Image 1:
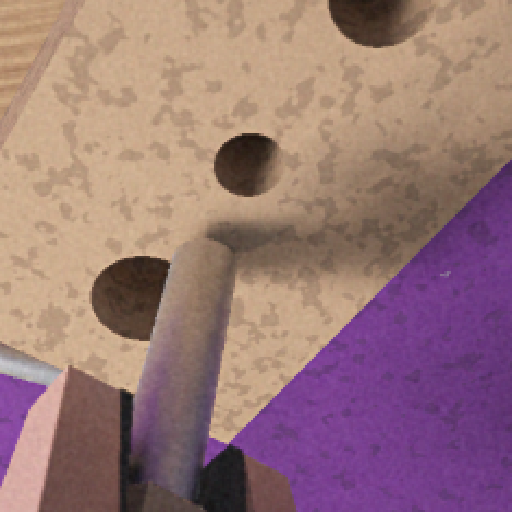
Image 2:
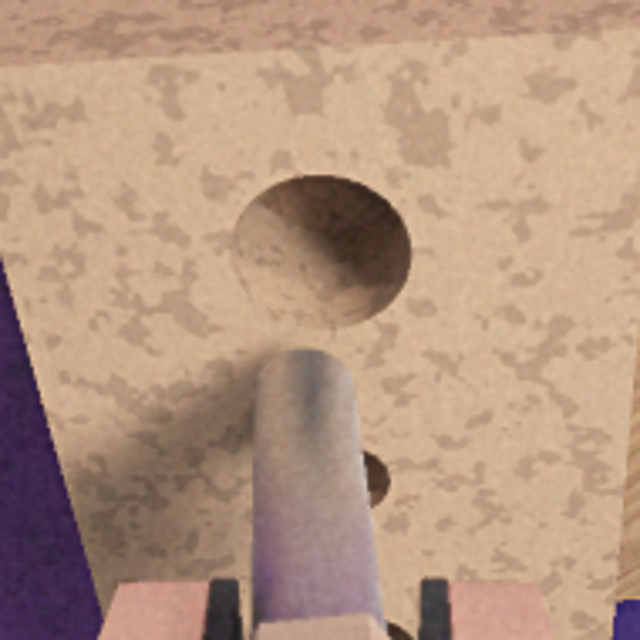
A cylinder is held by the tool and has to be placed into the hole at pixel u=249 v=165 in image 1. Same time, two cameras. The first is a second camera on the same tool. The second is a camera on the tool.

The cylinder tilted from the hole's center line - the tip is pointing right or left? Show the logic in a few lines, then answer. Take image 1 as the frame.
Tip at [205, 264]
30 mm back along its center line: [165, 443]
If it were straight, that would be at [208, 429]
The difference has a component of 45.6 px left
At about 9.24 px/mm, that's 45.6 / 9.24 = 4.9 mm
Its rear end leans asin(4.9 / 30) = 9° that way, so its tip points right
Answer: Right

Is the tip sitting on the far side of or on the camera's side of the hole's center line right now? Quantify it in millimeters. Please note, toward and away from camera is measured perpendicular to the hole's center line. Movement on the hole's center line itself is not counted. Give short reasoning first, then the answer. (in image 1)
Image 1: tip at [205, 264], hole at [249, 165]
Image 2: tip at [304, 392], hole at [343, 481]
Let g be the gap along the axis, d the offset away from image 1's camera, and s the offset to the right in image 1
s ≈ -6.7 mm
In image 1 it looks 12.4 mm out along the axis: 0.49 g + 0.87 d + 0.06 s = 12.4
In image 2 it looks -8.0 mm out along the axis: 0.67 g - 0.54 d + 0.5 s = -8.0
Solving: g = 3.4 mm, d = 12.8 mm
Answer: Far side, 12.8 mm

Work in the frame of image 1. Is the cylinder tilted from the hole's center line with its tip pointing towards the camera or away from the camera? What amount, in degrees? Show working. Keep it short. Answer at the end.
Tip at [205, 264]
30 mm back along its center line: [165, 443]
If it were straight, that would be at [208, 429]
The difference has a component of 15.1 px away from the camera
At about 6.38 px/mm, that's 15.1 / 6.38 = 2.4 mm
Its rear end leans asin(2.4 / 30) = 5° that way, so its tip points towards the camera
Answer: Towards, 5°
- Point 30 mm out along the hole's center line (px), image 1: [266, 312]
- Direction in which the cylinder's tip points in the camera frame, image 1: [0.16, -0.66, 0.73]
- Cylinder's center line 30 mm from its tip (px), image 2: [316, 597]
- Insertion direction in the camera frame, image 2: [0.00, -0.60, 0.80]
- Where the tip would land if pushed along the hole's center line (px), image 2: [305, 369]
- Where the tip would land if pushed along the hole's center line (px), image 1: [204, 249]

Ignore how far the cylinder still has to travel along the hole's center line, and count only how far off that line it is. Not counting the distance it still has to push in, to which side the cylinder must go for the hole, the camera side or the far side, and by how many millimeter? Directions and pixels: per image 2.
To the far side, 13.8 mm.

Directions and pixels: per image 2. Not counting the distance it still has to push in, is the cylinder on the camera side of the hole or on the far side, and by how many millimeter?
On the camera side, 13.8 mm.
